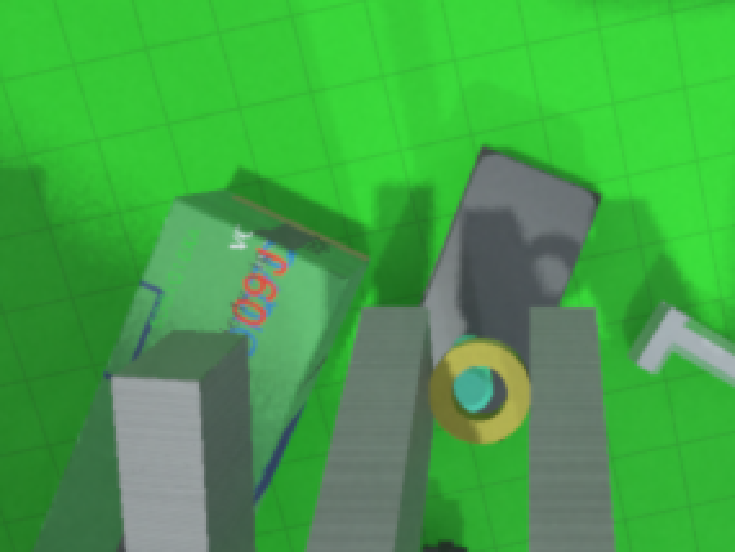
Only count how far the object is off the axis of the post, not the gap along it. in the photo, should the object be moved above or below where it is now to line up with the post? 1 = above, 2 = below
2

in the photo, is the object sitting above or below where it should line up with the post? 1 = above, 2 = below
1

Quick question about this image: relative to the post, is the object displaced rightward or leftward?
It's displaced rightward.

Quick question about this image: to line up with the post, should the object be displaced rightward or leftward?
It should be displaced leftward.
